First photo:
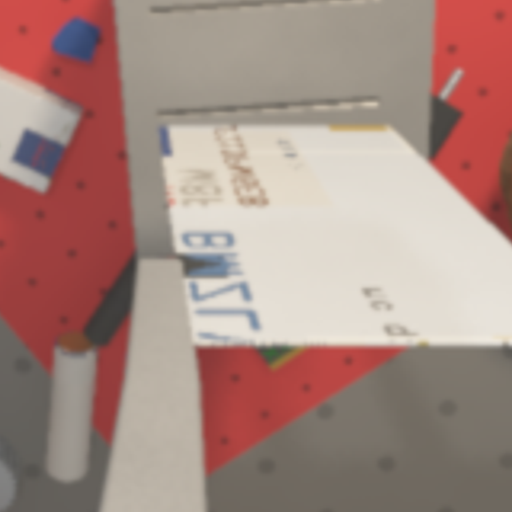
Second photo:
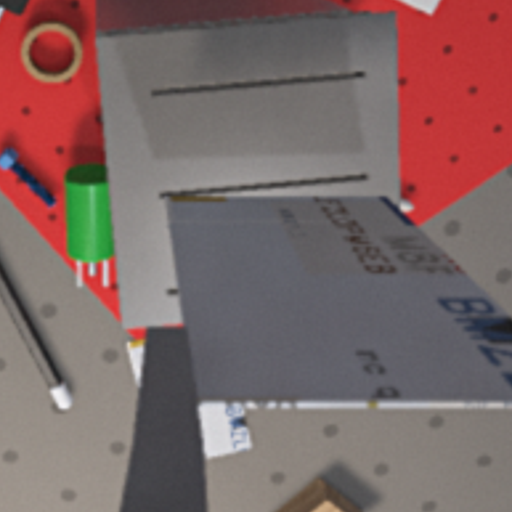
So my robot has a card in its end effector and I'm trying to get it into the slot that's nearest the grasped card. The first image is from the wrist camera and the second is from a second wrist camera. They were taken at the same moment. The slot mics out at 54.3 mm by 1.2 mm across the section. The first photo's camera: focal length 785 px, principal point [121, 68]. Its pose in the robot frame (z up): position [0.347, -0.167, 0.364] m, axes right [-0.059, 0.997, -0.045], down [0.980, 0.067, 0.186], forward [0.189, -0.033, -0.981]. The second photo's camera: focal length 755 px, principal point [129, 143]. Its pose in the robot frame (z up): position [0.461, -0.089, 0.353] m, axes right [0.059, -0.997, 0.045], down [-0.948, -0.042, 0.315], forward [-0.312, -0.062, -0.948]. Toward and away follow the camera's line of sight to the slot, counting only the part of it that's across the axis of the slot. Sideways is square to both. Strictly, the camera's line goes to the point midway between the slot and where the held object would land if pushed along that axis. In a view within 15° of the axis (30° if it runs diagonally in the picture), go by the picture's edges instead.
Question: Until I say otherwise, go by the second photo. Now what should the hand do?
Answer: Tilt the card's back end 4 degrees toward the top of the picture, pivoting on its tip. Roll it 5 degrees anticlockwise, as seen from its back end. Then push it straight in.
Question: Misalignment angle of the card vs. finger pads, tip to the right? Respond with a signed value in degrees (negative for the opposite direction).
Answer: 0
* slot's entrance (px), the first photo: [266, 107]
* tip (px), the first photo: [273, 127]
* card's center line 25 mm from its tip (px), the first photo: [296, 167]
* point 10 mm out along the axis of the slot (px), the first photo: [272, 123]
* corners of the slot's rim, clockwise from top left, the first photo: [161, 112], [372, 98], [372, 103], [162, 116]
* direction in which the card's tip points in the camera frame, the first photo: [0.00, -0.25, 0.97]
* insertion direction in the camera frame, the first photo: [0.03, -0.32, 0.95]
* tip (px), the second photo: [275, 197]
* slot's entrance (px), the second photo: [264, 185]
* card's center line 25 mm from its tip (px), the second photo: [298, 235]
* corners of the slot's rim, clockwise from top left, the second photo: [164, 192], [363, 174], [363, 179], [165, 196]
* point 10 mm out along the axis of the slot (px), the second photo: [273, 195]
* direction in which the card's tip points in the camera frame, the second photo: [0.00, -0.25, 0.97]
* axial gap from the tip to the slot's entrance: 12.5 mm
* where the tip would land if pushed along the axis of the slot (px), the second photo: [265, 185]
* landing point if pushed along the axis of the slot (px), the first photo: [265, 107]
